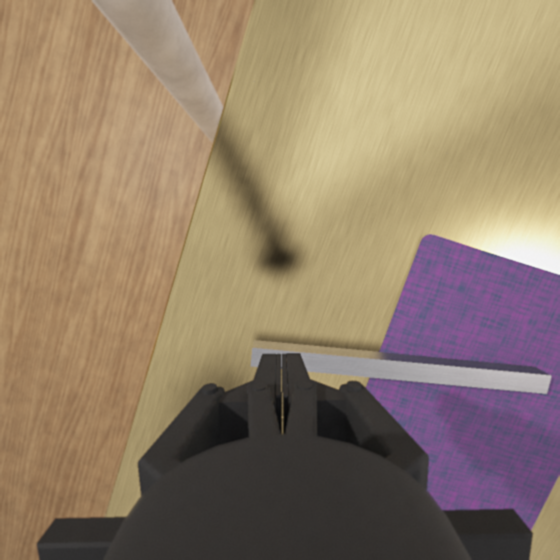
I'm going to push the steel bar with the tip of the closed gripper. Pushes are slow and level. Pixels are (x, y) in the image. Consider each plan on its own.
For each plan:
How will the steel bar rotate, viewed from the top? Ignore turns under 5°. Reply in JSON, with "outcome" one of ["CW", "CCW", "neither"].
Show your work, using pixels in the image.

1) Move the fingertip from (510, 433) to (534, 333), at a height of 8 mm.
Center of mass: (397, 366)
Looking along the push, its line passes 120 mm right of the center of mass.
Pushing on the right turns it counterclockwise.
Answer: {"outcome": "CCW"}

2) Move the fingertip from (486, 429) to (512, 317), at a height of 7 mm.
Center of mass: (397, 366)
Looking along the push, its line passes 98 mm right of the center of mass.
Pushing on the right turns it counterclockwise.
Answer: {"outcome": "CCW"}

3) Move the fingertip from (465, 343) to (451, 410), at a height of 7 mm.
Center of mass: (397, 366)
Looking along the push, its line passes 59 mm left of the center of mass.
Pushing on the left turns it clockwise.
Answer: {"outcome": "CW"}

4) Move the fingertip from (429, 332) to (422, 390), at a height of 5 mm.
Center of mass: (397, 366)
Looking along the push, its line passes 28 mm left of the center of mass.
Pushing on the left turns it clockwise.
Answer: {"outcome": "CW"}

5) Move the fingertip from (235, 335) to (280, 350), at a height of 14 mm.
Center of mass: (397, 366)
Looking along the push, its line passes 19 mm right of the center of mass.
The fingertip meets that side 50° from head-on, so it slides along it, and the force ends up near the center of mass.
Answer: {"outcome": "neither"}

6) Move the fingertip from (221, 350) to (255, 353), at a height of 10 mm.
Center of mass: (397, 366)
The line of the push goes through the center of mass.
That leaves almost no lever to turn it.
Answer: {"outcome": "neither"}
